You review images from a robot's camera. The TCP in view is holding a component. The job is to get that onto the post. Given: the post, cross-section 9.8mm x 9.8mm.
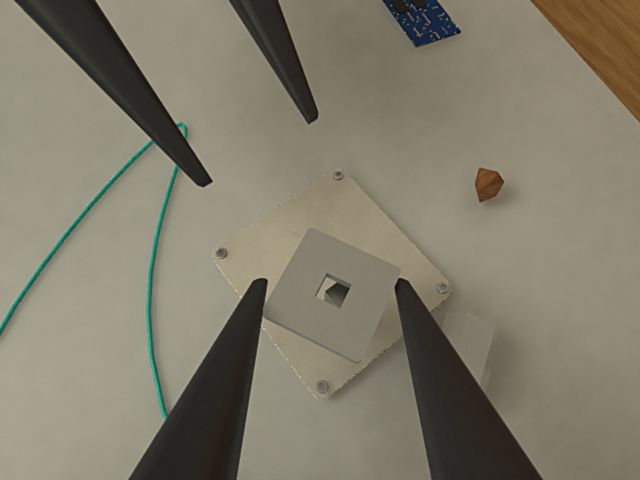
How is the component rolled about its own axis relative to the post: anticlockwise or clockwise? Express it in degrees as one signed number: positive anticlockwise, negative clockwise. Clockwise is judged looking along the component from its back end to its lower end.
+25.7
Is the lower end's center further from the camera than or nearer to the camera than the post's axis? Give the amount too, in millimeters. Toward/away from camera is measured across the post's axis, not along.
3.7 mm nearer
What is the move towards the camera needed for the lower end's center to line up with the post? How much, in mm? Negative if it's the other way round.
-3.7
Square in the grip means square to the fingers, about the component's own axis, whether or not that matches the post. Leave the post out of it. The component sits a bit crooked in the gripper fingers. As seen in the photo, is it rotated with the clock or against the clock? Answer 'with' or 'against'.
with
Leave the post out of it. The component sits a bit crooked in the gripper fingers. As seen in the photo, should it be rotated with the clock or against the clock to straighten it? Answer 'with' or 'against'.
against
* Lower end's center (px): (332, 294)
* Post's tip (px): (341, 293)
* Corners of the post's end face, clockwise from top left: (324, 291), (343, 277), (357, 295), (339, 309)
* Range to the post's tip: 18.8 cm
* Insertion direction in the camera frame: [-0.02, 0.41, 0.91]
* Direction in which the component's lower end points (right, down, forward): [-0.05, 0.43, 0.90]
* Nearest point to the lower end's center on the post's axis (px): (342, 286)
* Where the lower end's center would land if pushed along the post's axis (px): (331, 300)
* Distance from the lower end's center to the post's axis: 5.1 mm
